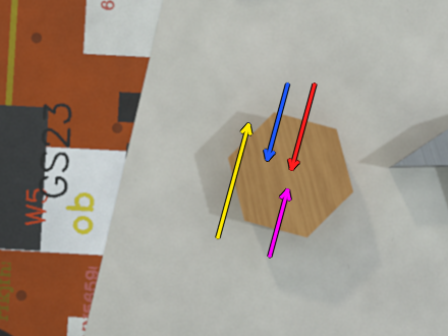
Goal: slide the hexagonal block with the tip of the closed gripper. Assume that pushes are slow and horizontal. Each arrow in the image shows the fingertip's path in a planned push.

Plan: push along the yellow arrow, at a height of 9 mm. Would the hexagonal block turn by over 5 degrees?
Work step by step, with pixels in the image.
The push goes from (217, 237) to (248, 124).
In the image, it goes mostly up.
The center of mass is at (291, 175).
The push's line passes left of the center of mass.
Pushing up, left of the center of mass, turns it clockwise.
Answer: Yes
